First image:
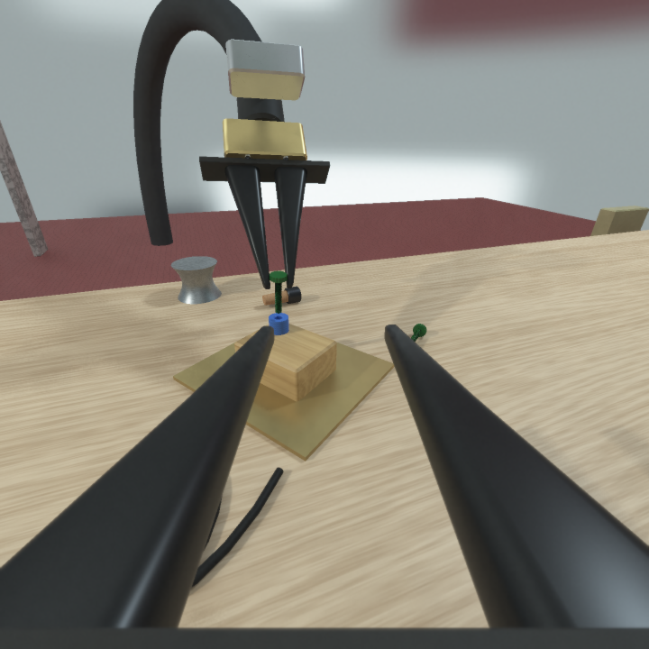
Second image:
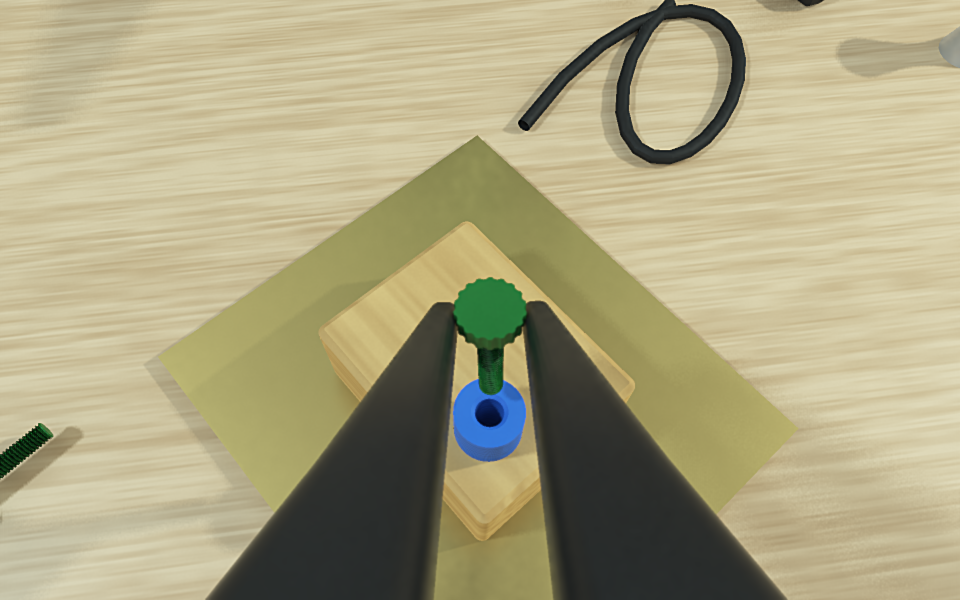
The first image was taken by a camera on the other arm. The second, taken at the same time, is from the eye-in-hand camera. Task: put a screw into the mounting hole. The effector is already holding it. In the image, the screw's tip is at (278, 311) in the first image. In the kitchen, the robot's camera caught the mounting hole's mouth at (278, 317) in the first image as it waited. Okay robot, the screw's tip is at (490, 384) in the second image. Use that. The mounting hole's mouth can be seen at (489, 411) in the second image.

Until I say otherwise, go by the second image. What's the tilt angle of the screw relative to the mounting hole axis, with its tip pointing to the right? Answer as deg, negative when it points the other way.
+2.5
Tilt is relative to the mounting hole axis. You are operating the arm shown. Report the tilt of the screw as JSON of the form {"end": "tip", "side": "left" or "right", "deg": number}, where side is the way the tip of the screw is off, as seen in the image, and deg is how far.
{"end": "tip", "side": "right", "deg": 2.5}
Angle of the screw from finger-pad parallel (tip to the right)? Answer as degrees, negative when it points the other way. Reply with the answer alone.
0.0
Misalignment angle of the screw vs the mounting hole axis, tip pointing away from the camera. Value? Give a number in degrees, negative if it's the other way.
-4.8
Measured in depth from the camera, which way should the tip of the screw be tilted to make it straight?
Away from the camera
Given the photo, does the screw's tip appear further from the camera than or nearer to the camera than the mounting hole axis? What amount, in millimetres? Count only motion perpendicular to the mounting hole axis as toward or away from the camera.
Further, 4.3 mm
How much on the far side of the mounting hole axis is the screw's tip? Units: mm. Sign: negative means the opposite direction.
+4.3
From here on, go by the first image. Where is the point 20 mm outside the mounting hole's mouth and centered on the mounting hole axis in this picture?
(277, 296)
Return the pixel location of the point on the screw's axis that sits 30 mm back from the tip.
(278, 280)
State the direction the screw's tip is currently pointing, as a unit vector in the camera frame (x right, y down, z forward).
[-0.07, 0.84, 0.54]
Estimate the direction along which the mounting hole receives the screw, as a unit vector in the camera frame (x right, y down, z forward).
[-0.01, 0.88, 0.48]
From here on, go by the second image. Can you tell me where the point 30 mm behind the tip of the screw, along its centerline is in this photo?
(490, 321)
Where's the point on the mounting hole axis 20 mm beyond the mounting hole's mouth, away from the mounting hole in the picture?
(492, 383)
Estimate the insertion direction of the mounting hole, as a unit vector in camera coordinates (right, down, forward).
[-0.02, 0.44, 0.90]
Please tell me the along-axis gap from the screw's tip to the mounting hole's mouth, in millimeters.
7.4 mm
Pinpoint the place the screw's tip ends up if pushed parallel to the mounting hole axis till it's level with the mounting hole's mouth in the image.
(489, 394)
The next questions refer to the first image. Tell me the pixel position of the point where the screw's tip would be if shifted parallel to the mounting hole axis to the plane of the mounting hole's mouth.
(278, 319)
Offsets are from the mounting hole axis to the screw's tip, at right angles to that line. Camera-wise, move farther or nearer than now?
Farther
